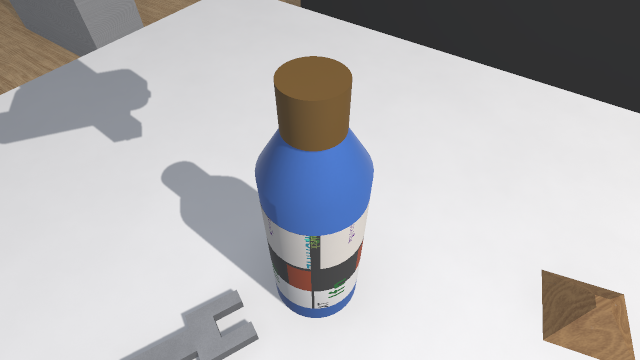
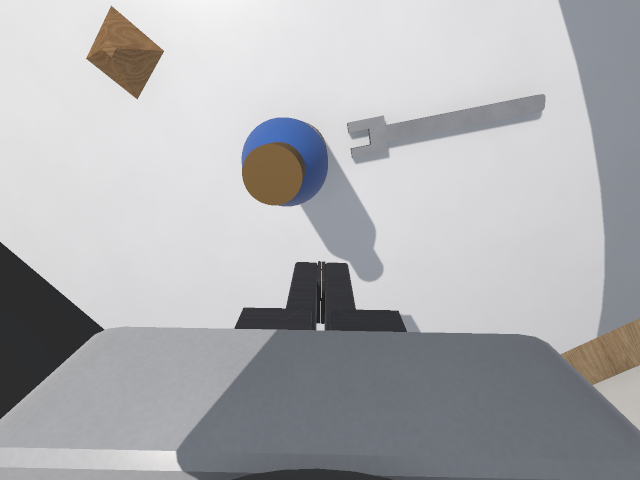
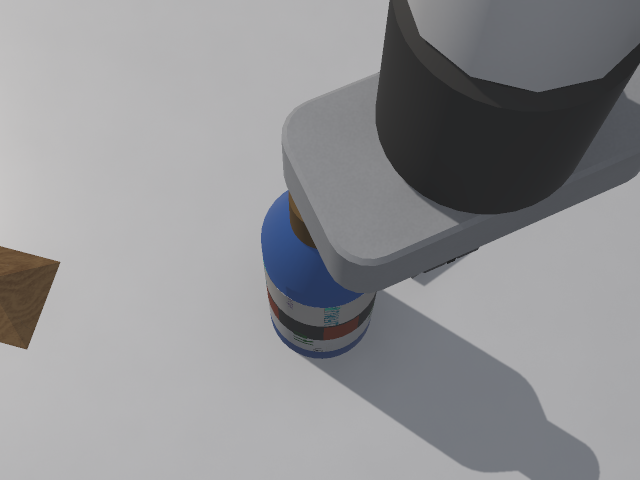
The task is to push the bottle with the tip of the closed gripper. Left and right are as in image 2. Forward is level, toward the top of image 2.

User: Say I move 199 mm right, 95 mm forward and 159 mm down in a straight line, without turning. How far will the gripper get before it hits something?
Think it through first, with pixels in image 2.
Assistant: Path of the gripper's tip: [321, 281] to [566, 84]
Height above the table: 180 mm to 21 mm
Nothing is in the way.
Answer: All the way
